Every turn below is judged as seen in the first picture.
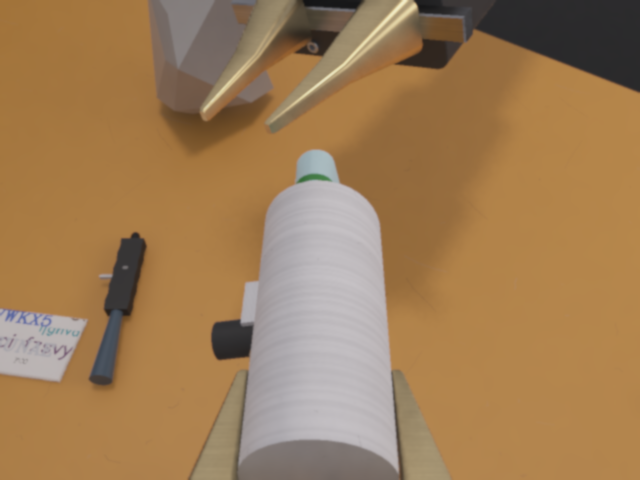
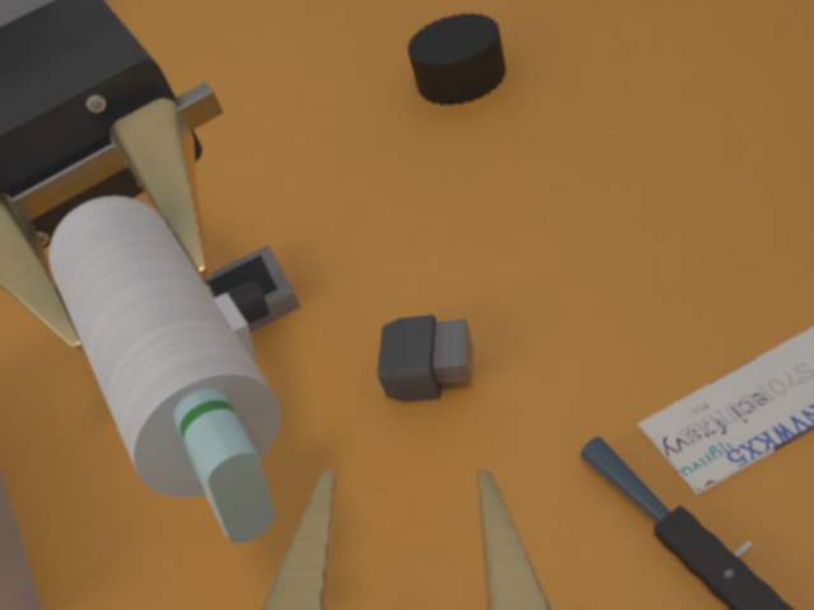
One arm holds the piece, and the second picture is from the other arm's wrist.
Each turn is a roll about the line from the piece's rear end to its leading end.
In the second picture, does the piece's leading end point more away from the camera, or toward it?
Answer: Toward
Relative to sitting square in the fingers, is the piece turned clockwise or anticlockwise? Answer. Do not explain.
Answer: Anticlockwise
